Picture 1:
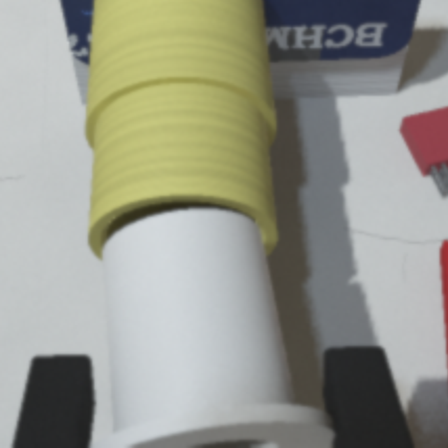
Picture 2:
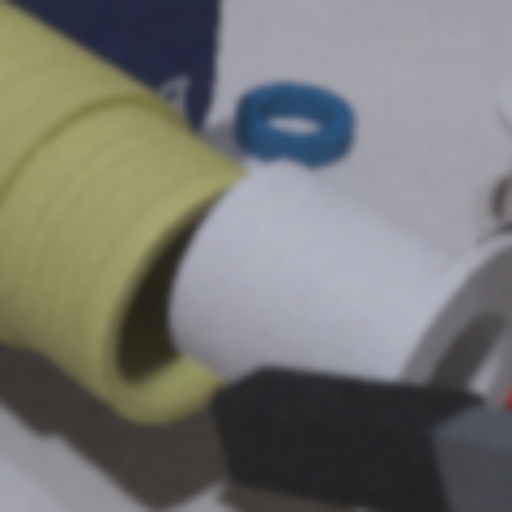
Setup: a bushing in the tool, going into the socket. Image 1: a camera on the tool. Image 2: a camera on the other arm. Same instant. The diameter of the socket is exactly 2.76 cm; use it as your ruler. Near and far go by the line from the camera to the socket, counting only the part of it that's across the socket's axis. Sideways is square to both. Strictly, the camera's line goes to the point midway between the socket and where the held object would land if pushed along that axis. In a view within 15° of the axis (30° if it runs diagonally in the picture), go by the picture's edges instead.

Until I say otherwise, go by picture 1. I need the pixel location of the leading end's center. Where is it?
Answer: [182, 246]
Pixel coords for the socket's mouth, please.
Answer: [182, 241]
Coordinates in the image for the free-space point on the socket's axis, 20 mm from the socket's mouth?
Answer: [185, 358]
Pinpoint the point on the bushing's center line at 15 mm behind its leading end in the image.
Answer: [194, 340]
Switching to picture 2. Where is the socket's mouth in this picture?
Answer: [207, 305]
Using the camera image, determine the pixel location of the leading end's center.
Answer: [245, 261]
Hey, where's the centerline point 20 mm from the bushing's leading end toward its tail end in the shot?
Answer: [379, 339]
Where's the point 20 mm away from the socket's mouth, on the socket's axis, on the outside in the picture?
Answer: [321, 386]
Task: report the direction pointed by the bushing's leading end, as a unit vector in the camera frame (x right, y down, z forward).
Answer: [-0.79, -0.43, 0.43]
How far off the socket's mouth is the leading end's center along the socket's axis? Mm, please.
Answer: 5.7 mm
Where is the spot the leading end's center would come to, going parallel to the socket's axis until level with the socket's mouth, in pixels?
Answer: [213, 239]
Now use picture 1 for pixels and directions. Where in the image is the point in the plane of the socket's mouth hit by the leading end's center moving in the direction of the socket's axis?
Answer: [181, 214]
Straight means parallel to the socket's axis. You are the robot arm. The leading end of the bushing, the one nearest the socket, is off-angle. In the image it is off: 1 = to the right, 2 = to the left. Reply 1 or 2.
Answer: 2
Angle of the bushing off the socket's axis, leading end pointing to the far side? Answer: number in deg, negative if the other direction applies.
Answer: -1
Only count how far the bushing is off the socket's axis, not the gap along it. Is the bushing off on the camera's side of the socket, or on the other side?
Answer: the camera's side
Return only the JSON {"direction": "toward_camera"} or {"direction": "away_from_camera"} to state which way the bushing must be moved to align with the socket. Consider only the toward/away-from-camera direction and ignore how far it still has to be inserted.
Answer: {"direction": "away_from_camera"}
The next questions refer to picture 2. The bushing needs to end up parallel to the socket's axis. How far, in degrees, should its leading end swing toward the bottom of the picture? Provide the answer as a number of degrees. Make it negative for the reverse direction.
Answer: -3
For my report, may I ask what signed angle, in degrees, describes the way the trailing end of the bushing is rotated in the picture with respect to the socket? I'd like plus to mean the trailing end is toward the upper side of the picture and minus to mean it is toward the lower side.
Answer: +3°
